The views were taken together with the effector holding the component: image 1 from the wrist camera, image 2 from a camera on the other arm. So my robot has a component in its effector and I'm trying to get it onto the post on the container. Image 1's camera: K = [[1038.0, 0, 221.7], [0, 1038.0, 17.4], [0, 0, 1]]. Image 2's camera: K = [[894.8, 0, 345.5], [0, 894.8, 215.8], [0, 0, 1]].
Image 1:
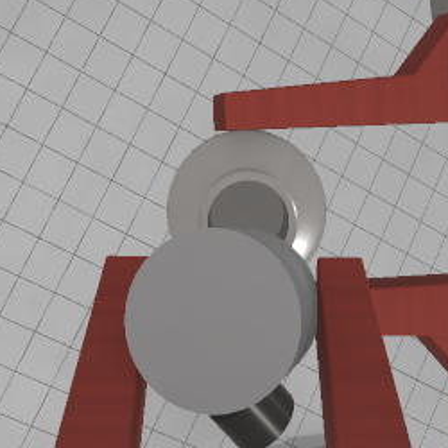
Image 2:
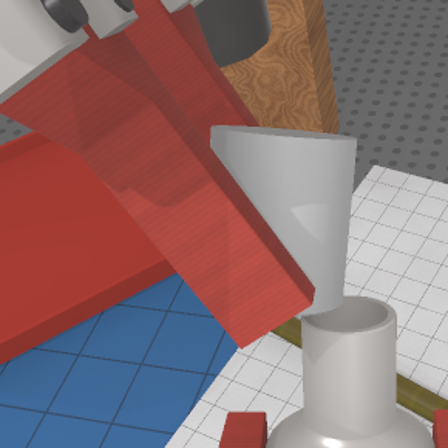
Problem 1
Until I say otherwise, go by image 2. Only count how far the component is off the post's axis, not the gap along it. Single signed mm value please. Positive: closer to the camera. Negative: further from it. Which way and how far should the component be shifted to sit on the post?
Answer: 1.3
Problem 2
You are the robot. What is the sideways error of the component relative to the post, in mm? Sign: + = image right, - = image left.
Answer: -9.9 mm
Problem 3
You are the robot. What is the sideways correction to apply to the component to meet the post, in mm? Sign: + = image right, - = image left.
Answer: +9.9 mm
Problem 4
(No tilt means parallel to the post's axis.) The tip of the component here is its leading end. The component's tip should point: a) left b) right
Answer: b
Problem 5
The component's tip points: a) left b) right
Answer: a
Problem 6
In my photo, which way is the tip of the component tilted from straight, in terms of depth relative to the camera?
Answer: Toward the camera
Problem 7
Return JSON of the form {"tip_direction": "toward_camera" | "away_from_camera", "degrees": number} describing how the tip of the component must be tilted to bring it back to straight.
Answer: {"tip_direction": "away_from_camera", "degrees": 9}
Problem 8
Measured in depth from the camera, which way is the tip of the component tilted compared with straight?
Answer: Toward the camera
